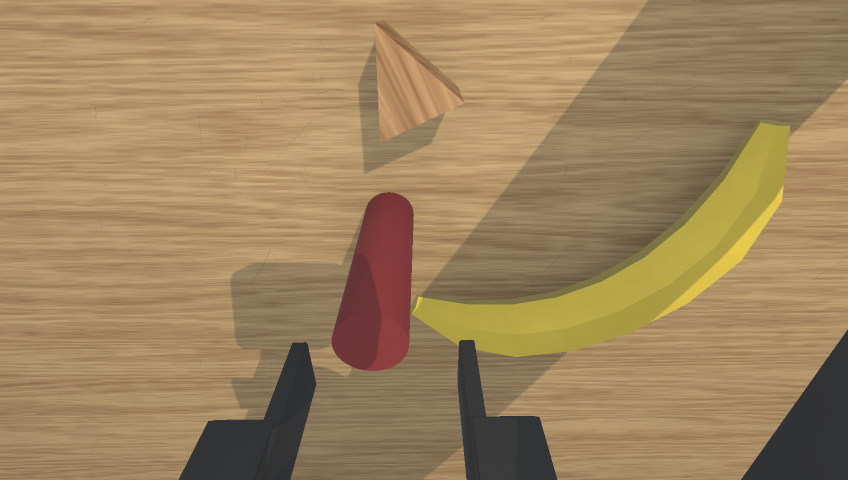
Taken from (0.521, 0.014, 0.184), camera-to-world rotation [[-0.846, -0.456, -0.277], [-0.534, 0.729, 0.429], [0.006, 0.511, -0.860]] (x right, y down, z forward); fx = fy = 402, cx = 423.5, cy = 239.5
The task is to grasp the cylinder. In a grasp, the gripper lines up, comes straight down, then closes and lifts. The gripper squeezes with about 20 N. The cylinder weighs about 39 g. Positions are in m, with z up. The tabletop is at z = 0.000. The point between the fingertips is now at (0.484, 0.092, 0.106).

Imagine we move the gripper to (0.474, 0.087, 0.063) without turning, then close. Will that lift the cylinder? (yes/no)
no

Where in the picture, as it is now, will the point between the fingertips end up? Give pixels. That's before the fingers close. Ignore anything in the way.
(423, 273)

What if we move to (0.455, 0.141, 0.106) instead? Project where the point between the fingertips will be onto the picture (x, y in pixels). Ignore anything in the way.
(389, 475)

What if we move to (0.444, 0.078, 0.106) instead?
(530, 382)
